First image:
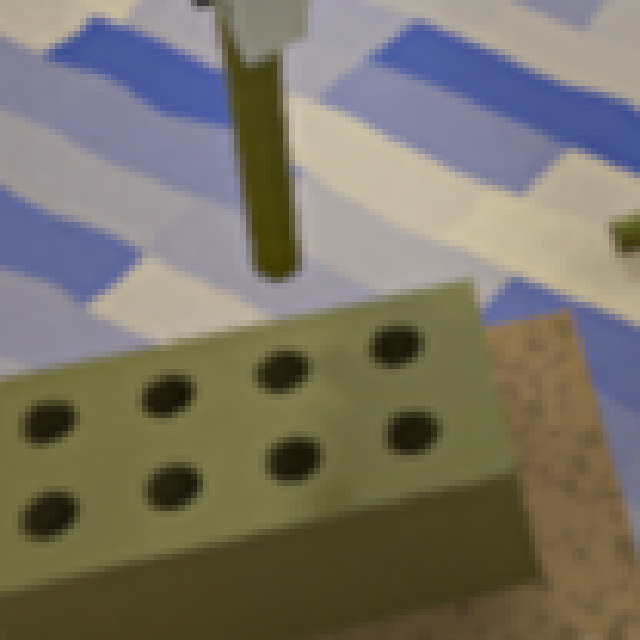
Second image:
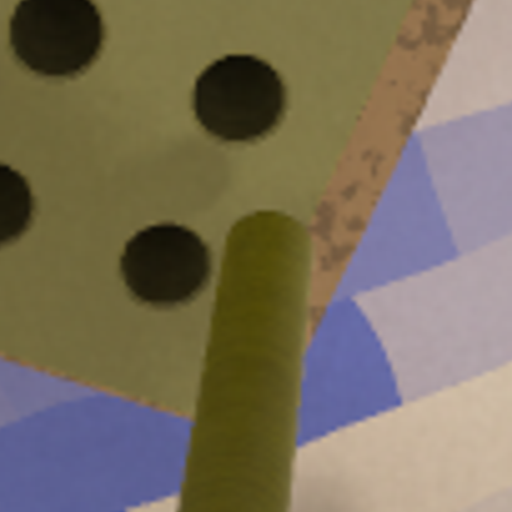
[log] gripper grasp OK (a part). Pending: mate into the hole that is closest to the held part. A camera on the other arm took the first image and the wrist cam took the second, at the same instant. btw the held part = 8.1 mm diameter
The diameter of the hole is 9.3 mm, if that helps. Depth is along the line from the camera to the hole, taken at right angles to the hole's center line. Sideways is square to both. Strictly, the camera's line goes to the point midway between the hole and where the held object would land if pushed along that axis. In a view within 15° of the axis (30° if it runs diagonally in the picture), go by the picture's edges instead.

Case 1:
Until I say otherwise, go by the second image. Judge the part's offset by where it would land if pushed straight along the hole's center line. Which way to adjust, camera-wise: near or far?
Near.

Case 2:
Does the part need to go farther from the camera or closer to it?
Closer to the camera, by 5.7 mm.

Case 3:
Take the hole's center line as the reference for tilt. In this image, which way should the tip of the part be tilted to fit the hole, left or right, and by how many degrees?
Left, 12 degrees

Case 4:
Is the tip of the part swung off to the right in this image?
Yes.

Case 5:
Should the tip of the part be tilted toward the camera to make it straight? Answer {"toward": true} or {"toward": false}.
{"toward": false}

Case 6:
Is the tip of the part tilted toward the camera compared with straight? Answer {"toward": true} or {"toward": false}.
{"toward": true}

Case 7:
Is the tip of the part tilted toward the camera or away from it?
toward
